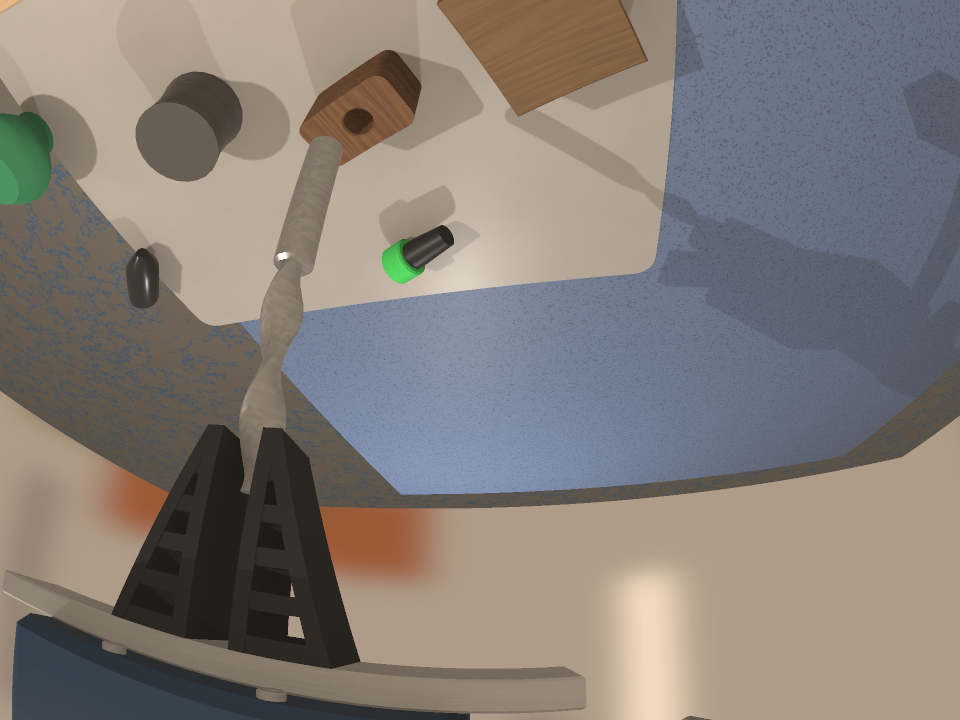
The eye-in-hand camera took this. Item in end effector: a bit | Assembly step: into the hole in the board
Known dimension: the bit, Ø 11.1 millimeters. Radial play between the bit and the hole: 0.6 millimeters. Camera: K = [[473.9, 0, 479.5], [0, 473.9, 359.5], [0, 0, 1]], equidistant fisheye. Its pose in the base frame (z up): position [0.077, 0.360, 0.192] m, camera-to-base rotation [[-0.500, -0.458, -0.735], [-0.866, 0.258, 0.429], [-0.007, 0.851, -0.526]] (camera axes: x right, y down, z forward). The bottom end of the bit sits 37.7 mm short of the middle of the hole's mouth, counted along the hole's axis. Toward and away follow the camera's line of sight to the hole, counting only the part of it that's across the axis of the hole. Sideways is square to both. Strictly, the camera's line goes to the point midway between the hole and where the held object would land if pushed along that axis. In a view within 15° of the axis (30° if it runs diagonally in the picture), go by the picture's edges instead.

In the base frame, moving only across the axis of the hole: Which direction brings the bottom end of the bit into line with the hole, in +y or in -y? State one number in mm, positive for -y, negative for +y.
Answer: -6
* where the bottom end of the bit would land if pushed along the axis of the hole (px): (351, 94)
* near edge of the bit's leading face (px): (330, 137)
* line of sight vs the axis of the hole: 32°
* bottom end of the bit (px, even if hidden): (326, 146)

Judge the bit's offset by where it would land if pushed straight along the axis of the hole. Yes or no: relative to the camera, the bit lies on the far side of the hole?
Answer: No
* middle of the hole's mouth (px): (358, 122)

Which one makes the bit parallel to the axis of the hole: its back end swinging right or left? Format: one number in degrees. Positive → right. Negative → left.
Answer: -4

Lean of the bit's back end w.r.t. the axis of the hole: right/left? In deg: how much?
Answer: right, 4°

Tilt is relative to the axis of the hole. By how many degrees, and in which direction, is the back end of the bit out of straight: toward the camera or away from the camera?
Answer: 7°, away from the camera

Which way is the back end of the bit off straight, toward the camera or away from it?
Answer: Away from the camera, by 7°.
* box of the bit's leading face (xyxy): [313, 136, 340, 156]

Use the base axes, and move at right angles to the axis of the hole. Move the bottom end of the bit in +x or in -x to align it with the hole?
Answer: -x

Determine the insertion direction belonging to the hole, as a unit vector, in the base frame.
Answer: [0.00, 0.00, -1.00]

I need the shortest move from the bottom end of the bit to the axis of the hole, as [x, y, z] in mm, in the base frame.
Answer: [-11.6, 6.0, 0.0]
